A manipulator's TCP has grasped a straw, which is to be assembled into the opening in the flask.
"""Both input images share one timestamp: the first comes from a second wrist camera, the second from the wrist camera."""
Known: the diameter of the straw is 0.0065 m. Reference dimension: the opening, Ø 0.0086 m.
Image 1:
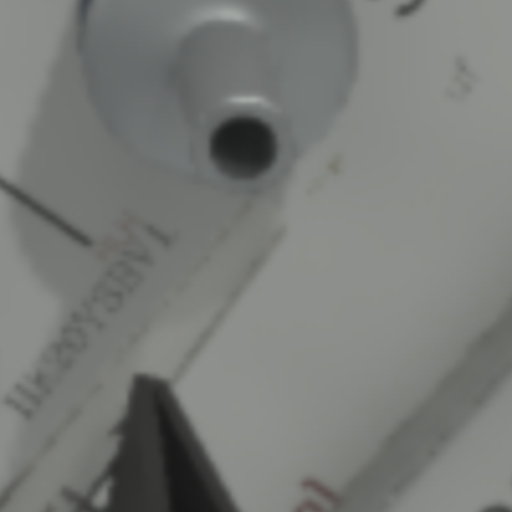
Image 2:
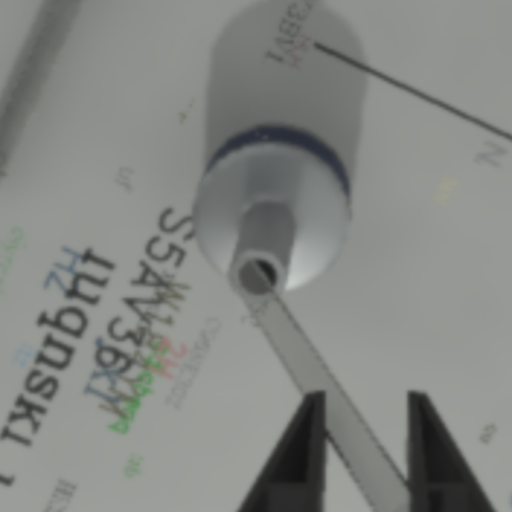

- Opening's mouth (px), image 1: [243, 147]
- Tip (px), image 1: [259, 223]
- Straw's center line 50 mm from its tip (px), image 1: [134, 384]
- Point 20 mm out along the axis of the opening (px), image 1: [259, 213]
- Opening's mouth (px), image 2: [257, 276]
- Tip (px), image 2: [242, 270]
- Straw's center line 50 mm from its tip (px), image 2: [316, 384]
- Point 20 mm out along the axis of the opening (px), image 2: [249, 317]
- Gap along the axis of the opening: 9.5 mm
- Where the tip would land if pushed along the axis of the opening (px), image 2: [246, 253]
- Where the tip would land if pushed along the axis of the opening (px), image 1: [252, 192]

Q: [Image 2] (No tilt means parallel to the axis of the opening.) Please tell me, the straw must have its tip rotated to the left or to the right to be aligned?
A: To the right.

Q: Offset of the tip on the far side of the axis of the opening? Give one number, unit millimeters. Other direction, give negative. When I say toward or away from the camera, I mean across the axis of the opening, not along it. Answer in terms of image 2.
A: -4.9

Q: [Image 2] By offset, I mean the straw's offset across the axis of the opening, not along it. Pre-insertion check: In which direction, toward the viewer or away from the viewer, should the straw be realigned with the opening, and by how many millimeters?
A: Away from the viewer, 4.9 mm

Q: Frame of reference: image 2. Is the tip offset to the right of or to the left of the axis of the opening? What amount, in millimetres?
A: Left, 3.5 mm

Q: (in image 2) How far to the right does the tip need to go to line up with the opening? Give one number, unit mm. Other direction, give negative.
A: 3.5

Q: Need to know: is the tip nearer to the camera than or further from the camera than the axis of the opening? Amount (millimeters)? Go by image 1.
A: Further, 6.0 mm
